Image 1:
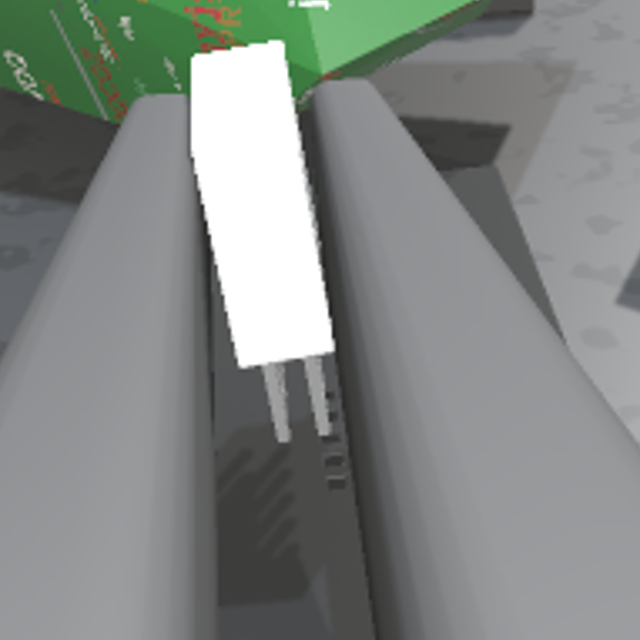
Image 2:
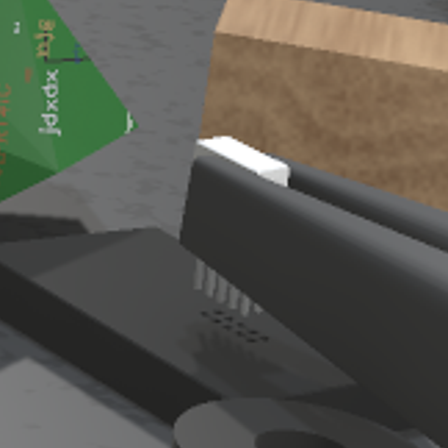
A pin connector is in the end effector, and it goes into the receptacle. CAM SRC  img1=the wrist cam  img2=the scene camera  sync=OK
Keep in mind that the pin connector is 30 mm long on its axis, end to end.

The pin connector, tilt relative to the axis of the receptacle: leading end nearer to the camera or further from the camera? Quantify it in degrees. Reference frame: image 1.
0 degrees
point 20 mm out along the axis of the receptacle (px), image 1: (328, 244)
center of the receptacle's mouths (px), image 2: (234, 326)
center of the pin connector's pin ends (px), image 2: (227, 299)
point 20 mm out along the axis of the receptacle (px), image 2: (249, 228)
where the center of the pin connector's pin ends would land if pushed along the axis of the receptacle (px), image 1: (306, 448)
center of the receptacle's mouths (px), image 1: (349, 434)
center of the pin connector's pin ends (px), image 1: (299, 390)
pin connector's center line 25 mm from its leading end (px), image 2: (239, 177)
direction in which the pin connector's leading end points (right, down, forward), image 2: [-0.07, 0.98, 0.21]
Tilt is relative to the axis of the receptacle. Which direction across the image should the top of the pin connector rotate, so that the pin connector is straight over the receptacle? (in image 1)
Right
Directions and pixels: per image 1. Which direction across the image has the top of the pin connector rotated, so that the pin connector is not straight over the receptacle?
Left
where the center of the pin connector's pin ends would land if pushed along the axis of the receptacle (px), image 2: (223, 330)
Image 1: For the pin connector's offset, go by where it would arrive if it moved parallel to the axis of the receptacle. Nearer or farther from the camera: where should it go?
farther
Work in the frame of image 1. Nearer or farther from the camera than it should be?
nearer
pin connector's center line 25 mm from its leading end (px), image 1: (249, 140)
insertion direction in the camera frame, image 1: [0.11, 0.89, 0.44]
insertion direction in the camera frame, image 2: [-0.13, 0.98, 0.17]
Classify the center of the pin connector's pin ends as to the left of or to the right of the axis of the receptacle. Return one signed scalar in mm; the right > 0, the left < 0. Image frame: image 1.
-4
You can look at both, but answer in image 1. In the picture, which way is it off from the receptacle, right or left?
left
